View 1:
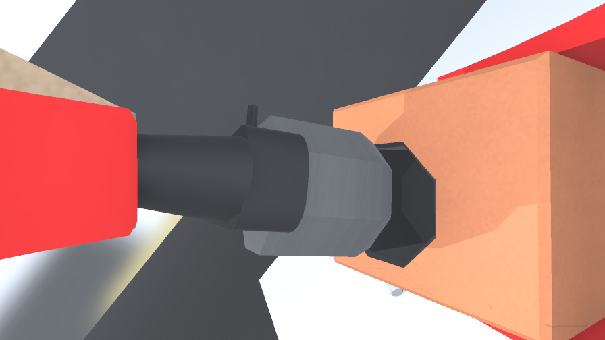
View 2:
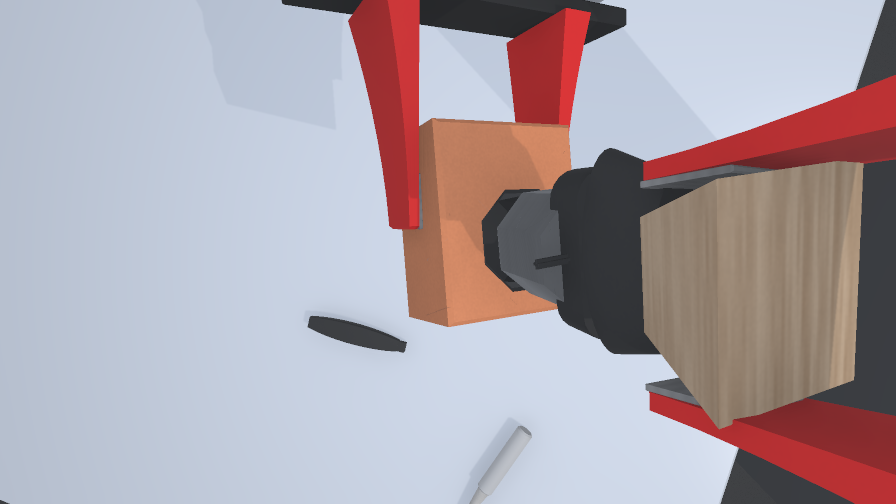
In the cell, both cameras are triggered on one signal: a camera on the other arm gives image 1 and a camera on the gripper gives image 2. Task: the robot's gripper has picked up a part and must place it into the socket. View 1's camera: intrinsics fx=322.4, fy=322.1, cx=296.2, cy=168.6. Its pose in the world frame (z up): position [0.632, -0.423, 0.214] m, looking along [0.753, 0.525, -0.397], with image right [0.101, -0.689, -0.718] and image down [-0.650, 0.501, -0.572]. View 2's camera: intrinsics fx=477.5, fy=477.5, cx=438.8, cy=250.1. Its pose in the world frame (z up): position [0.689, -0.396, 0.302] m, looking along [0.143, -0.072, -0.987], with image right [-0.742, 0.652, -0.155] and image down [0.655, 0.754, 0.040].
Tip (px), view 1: (359, 195)
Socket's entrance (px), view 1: (383, 202)
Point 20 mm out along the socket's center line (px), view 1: (315, 208)
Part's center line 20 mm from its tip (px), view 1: (278, 186)
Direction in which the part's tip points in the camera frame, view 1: [0.92, 0.12, 0.37]
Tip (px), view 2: (536, 239)
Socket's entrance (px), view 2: (526, 239)
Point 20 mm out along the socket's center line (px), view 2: (574, 235)
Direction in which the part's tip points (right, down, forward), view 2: [-0.33, -0.13, 0.93]
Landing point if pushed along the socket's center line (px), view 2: (519, 240)
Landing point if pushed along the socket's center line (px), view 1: (383, 193)
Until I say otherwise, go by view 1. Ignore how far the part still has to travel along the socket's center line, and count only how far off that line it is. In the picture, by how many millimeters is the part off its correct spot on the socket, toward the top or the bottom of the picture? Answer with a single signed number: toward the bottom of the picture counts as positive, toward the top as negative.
-2.2 mm
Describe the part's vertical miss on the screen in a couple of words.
Too far up
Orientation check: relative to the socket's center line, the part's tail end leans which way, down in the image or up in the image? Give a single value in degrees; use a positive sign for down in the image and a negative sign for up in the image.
-8
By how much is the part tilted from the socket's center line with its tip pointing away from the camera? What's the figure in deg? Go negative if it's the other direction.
-7
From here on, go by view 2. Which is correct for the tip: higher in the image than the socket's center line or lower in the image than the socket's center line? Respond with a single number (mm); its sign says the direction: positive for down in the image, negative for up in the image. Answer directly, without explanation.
+0.2
